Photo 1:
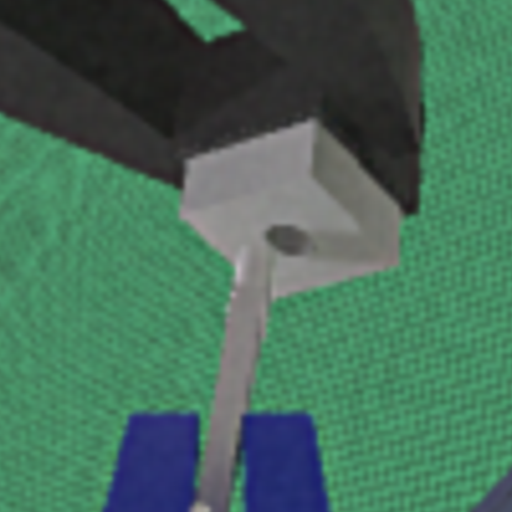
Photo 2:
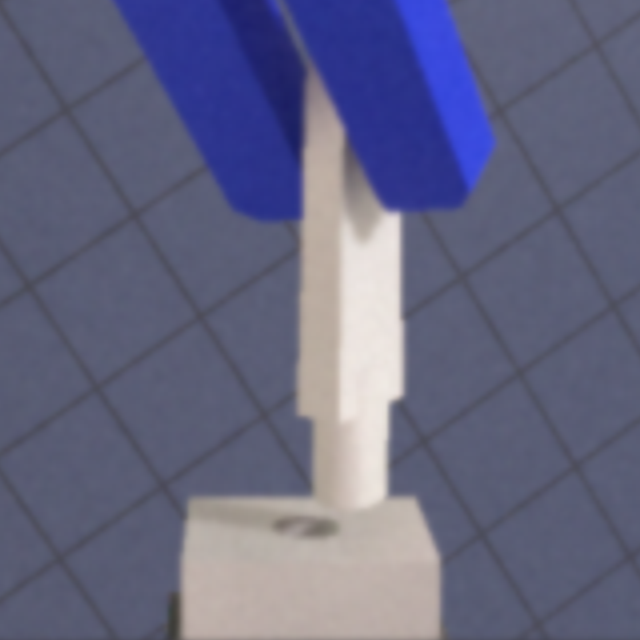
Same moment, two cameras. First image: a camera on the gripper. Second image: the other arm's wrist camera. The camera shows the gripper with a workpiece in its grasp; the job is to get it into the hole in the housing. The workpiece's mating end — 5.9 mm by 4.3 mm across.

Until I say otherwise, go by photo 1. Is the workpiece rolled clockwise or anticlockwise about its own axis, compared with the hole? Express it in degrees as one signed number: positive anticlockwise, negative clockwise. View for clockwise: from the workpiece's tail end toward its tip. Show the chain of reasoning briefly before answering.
Across its tip, its midline runs from (239, 256) to (277, 261)
Matched to the hole, that would run from (242, 263) to (274, 254)
So it's rolled about 34° clockwise
So: -34
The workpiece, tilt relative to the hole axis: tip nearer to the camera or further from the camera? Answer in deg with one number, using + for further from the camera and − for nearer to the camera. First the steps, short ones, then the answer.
If it were straight, the workpiece would be seen about 57° from end-on
It's seen about 53° from end-on
Its tail end leans 57 - 53 = 4° nearer to the camera, so its tip points further from the camera
So: +4
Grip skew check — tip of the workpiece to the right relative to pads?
yes
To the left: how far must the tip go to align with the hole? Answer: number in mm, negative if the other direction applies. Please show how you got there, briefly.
Tip at (258, 259), hole at (289, 240)
Gap along the axis ≈ 2.4 mm
Pushed straight in, it lands at (260, 241)
Its miss has a component of 28.8 px to the left
Scale that way ≈ 9.01 px/mm
Offset = 28.8 / 9.01 = 3.2 mm
So: -3.2
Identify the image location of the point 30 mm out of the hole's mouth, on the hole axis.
(261, 490)
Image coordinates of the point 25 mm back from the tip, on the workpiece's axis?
(222, 457)
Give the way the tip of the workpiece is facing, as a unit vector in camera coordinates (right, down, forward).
[0.15, -0.71, 0.69]
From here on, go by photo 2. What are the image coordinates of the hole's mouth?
(306, 527)
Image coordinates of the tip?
(350, 498)
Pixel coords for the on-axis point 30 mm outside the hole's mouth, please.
(307, 103)
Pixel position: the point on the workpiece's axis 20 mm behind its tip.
(351, 216)
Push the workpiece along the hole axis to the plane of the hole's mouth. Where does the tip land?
(350, 531)
